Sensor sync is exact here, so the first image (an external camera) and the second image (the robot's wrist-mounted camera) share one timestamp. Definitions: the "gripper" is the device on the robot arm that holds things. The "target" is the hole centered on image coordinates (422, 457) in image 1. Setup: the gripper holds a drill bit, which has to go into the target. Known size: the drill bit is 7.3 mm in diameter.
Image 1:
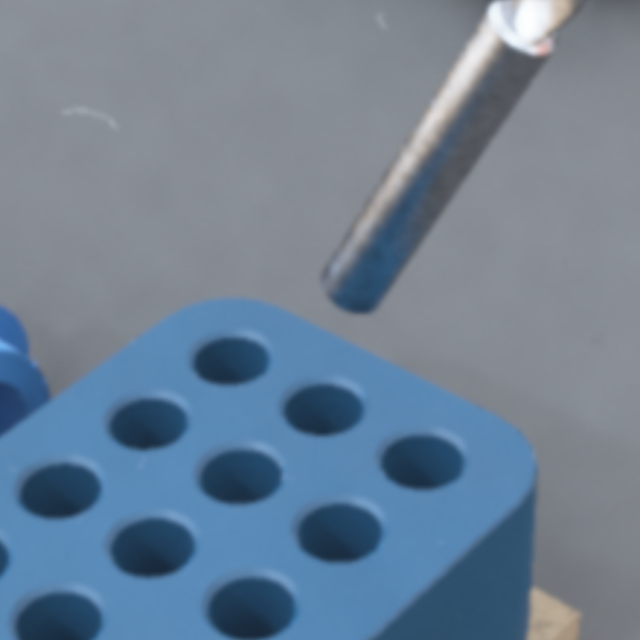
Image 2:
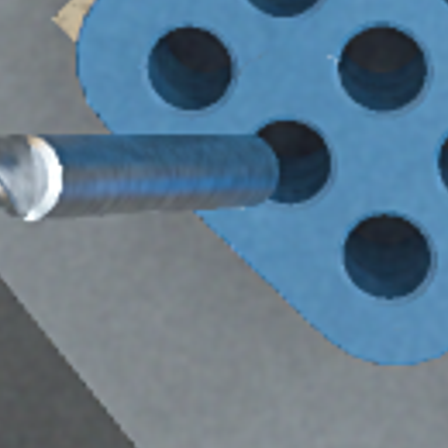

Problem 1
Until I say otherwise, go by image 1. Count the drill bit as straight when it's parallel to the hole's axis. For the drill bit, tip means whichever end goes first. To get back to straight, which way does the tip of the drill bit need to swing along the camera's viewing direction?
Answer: Toward the camera
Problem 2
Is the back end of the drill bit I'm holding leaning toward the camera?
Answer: Yes.
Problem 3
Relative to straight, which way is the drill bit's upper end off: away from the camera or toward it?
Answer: Its upper end is off toward the camera.
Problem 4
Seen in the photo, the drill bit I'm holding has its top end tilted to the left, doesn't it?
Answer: No
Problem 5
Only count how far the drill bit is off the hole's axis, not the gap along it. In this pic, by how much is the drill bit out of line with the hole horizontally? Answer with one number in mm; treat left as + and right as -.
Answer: +8.0 mm
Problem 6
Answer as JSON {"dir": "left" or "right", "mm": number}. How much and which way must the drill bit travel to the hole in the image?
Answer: {"dir": "right", "mm": 8.0}
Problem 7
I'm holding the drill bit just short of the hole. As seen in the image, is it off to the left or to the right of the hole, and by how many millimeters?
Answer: To the left, 8.0 mm
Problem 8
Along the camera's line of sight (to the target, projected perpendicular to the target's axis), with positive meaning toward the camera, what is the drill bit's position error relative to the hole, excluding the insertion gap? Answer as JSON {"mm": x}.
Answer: {"mm": -5.7}
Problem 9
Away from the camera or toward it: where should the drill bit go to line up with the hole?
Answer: Toward it
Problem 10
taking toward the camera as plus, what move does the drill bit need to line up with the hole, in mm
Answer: +5.7 mm
